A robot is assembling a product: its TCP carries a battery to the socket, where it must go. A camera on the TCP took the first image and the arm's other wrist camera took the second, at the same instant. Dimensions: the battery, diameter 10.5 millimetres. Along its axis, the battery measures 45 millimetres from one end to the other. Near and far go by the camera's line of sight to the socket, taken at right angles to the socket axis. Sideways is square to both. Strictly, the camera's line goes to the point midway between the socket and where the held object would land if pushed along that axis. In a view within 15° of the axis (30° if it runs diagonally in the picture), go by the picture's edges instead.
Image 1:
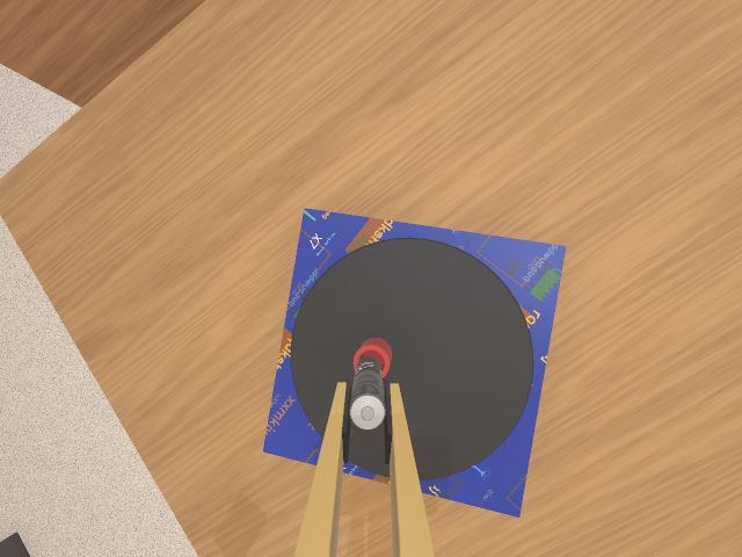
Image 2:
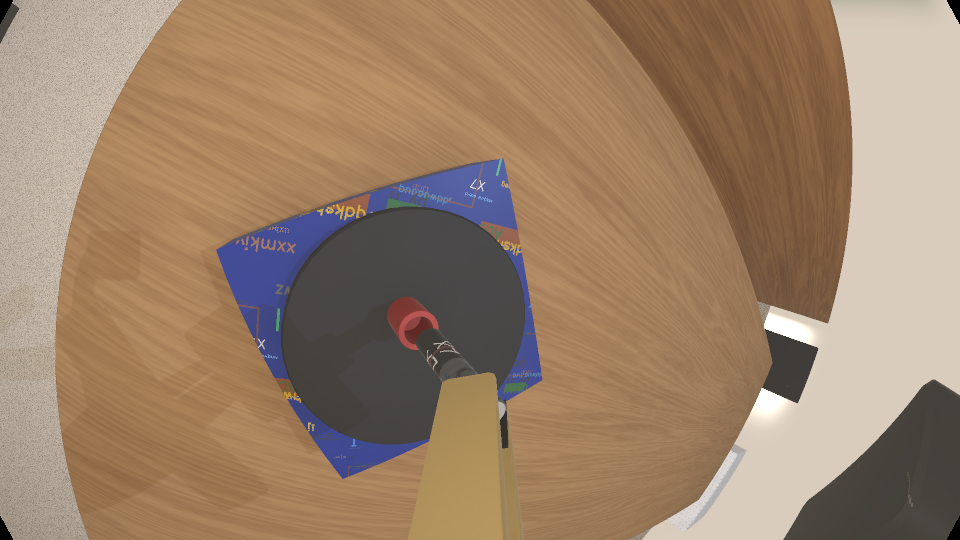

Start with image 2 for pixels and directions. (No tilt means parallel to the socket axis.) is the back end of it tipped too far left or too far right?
right
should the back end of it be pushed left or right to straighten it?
left
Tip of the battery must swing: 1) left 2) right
2
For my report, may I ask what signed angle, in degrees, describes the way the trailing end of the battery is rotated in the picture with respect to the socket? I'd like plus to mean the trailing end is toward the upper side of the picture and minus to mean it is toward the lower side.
-7°
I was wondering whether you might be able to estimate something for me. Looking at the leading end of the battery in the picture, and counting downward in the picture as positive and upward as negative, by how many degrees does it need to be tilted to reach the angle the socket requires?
+7°
